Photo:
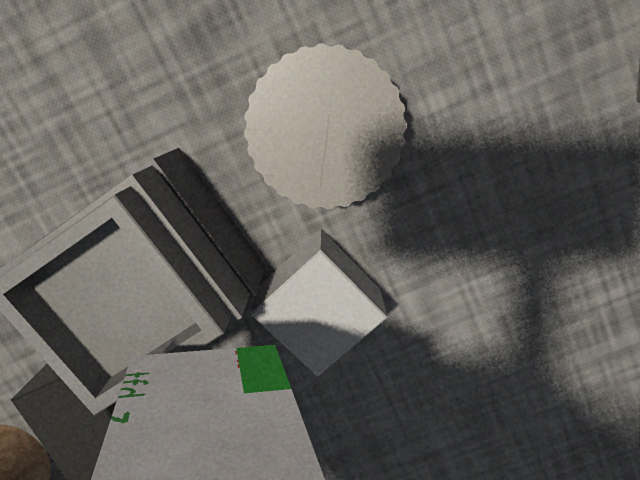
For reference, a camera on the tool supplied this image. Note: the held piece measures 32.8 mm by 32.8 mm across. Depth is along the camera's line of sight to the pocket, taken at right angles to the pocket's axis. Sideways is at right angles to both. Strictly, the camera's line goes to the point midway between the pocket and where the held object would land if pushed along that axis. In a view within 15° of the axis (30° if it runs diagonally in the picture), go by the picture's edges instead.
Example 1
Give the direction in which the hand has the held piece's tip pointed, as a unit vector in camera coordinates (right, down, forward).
[-0.21, -0.17, 0.96]
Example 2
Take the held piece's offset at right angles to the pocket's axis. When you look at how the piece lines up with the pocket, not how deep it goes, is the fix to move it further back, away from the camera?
No
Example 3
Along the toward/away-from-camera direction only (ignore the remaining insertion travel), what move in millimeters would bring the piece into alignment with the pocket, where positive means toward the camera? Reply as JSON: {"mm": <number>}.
{"mm": 6}
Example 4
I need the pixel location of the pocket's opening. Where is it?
[103, 312]
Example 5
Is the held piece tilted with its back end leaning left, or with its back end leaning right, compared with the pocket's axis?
Right
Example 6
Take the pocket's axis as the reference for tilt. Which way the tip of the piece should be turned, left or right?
It should be turned to the right.
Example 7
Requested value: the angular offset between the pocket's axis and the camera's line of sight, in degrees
32°
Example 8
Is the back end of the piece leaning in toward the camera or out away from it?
toward
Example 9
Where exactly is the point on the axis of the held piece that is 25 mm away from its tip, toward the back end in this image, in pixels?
[209, 476]
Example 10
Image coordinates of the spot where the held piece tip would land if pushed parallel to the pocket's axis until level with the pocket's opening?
[214, 396]
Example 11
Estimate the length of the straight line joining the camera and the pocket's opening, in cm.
14.2 cm
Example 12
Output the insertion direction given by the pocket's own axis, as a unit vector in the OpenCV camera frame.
[0.01, -0.28, 0.96]
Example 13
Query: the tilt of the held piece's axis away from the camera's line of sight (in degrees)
27°
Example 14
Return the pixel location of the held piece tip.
[207, 415]
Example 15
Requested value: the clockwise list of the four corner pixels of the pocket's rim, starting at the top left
[2, 294], [111, 217], [201, 330], [95, 398]
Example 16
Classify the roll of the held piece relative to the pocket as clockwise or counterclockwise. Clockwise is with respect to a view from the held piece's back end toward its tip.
Clockwise
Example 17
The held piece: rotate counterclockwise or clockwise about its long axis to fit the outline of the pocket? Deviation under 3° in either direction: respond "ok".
Counterclockwise
